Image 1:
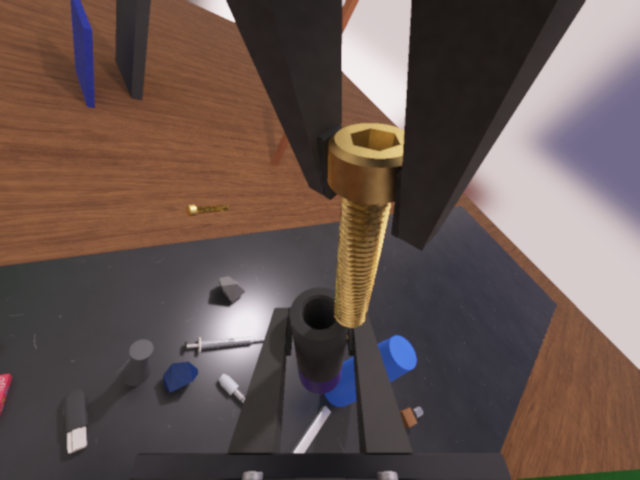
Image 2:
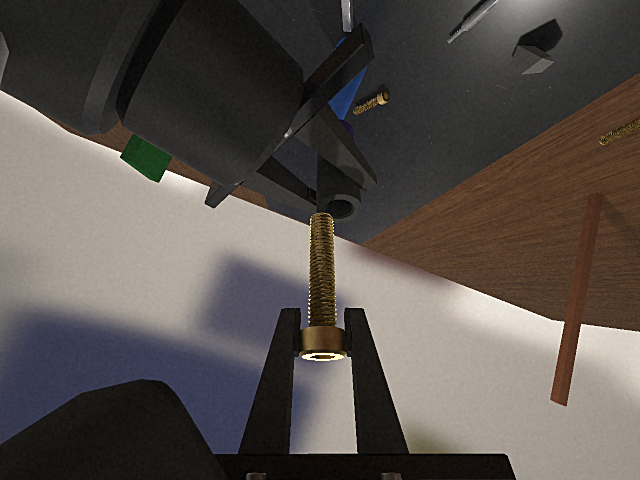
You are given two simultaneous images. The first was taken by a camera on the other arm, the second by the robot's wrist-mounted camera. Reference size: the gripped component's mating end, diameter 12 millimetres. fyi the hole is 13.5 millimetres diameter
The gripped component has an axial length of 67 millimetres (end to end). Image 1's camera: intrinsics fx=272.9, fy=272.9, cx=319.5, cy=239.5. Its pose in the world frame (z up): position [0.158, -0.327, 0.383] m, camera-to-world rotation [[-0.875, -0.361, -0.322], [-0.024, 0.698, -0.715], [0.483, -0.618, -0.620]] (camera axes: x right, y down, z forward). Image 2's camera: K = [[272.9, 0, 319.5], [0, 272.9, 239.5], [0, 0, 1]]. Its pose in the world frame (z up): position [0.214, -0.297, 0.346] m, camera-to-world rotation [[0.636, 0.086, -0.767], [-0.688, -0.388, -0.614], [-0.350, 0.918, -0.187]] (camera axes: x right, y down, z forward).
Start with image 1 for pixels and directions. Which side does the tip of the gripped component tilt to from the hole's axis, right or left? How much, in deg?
0°
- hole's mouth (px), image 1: x=319, y=311
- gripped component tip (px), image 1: x=349, y=314
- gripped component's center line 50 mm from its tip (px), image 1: x=365, y=206
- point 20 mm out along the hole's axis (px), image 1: x=319, y=279
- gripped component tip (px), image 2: x=321, y=218
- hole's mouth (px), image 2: x=339, y=209
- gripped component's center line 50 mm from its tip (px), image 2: x=322, y=313
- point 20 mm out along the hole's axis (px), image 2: x=340, y=243
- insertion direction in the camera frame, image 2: [0.00, -0.84, 0.54]
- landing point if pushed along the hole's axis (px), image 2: x=321, y=218
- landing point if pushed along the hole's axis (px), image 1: x=349, y=314
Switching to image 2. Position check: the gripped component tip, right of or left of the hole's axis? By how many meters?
left, 0.009 m
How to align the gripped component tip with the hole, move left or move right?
right
